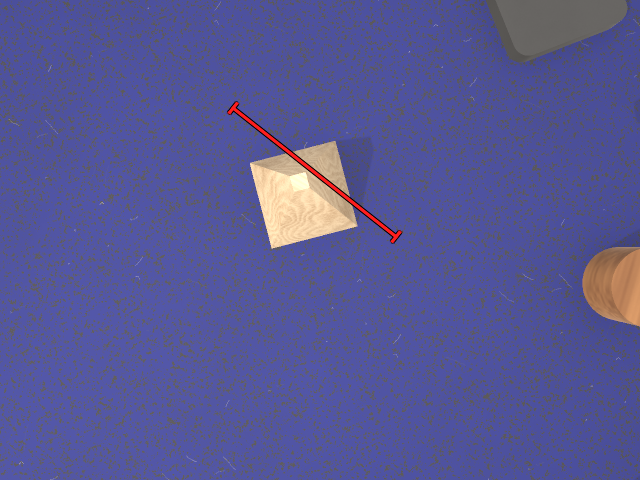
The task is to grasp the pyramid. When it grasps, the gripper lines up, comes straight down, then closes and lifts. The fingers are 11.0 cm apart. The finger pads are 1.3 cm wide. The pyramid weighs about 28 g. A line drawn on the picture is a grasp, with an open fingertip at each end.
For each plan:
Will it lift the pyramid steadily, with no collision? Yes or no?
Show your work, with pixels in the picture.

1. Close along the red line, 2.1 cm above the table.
Open fingertips: [233, 108] and [396, 236]
Way in: clear.
The fingers overlap it by 2.4 cm from their tips.
They meet a corner or a slope.
That's too steep for friction to hold.
Answer: No
